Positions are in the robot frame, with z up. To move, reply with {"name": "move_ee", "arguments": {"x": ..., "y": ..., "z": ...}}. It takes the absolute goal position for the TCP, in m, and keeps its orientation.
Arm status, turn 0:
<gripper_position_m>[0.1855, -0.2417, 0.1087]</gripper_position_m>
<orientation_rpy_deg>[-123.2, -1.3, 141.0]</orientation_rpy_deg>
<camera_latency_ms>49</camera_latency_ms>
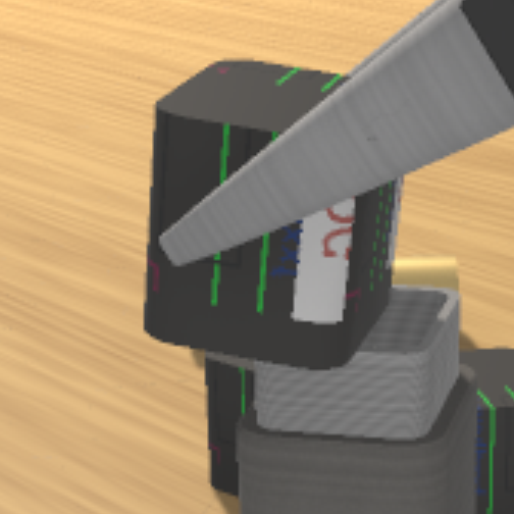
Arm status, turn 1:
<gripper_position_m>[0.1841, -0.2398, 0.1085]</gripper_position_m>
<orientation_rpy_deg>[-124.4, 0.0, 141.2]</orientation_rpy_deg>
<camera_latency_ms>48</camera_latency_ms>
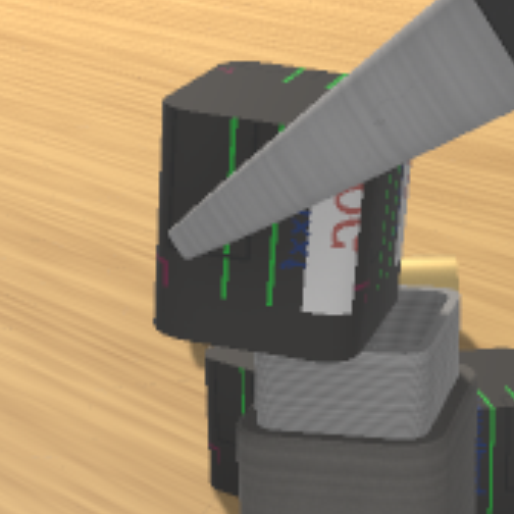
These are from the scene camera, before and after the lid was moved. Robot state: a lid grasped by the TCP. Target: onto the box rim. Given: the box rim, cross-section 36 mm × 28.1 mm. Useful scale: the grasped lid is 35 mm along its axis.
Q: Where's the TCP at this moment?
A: [0.1841, -0.2398, 0.1085]
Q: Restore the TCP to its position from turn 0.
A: {"name": "move_ee", "arguments": {"x": 0.1855, "y": -0.2417, "z": 0.1087}}
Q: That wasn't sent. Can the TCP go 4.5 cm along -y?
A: {"name": "move_ee", "arguments": {"x": 0.1841, "y": -0.2848, "z": 0.1085}}
